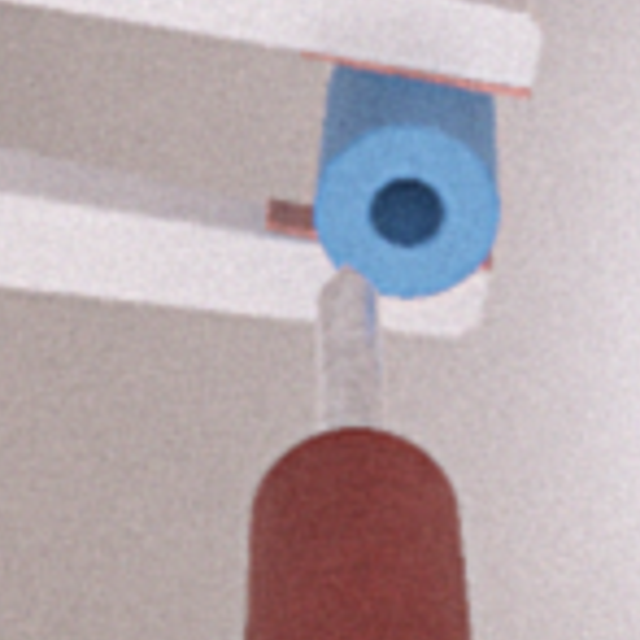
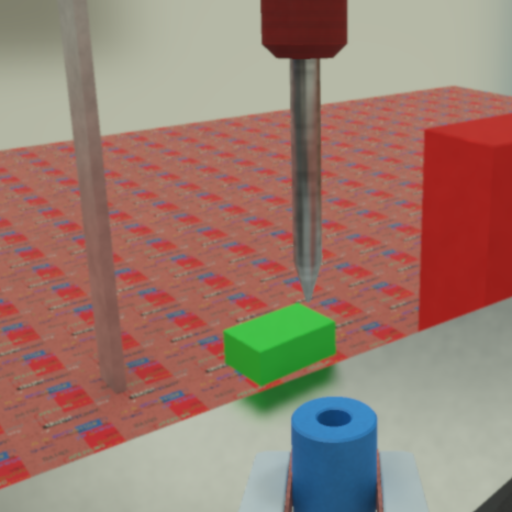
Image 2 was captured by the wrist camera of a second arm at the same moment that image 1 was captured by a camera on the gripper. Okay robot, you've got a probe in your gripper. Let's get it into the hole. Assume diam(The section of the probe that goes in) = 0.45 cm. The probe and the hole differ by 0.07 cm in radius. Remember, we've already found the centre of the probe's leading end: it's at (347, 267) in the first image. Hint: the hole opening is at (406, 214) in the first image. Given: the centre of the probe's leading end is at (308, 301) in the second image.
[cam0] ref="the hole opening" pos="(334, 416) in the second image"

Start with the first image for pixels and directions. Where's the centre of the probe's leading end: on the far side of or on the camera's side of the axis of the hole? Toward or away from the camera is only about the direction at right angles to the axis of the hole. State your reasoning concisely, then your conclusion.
The first image: tip at (347, 267), hole at (406, 214)
The second image: tip at (308, 301), hole at (334, 416)
Let g be the gap along the axis, d the offset away from the first image's camera, and s the offset to the right in the first image
s ≈ -4.2 mm
In the first image it looks 3.8 mm out along the axis: 0.36 g + 0.93 d + 0.02 s = 3.8
In the second image it looks 17.3 mm out along the axis: 0.86 g + 0.07 d + 0.5 s = 17.3
Solving: g = 22.9 mm, d = -4.7 mm
=> Camera's side
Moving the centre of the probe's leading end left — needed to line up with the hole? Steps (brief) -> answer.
Tip at (347, 267), hole at (406, 214)
Gap along the axis ≈ 22.8 mm
Pushed straight in, it lands at (355, 155)
Its miss has a component of 53.9 px left
Scale that way ≈ 12.89 px/mm
Offset = 53.9 / 12.89 = 4.2 mm
=> No
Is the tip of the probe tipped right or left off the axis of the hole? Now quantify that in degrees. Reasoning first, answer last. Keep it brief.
Tip at (347, 267)
30 mm back along its center line: (352, 455)
If it were straight, that would be at (332, 452)
The difference has a component of 20.7 px right
At about 16.37 px/mm, that's 20.7 / 16.37 = 1.3 mm
Its back end leans asin(1.3 / 30) = 2° that way, so its tip points left
=> Left, 2°
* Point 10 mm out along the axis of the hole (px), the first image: (405, 262)
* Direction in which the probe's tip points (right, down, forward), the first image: [-0.04, -0.26, 0.96]
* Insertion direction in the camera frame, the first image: [0.00, -0.26, 0.97]
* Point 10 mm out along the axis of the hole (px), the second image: (334, 362)
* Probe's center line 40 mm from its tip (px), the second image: (304, 37)
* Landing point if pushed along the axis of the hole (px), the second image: (309, 432)
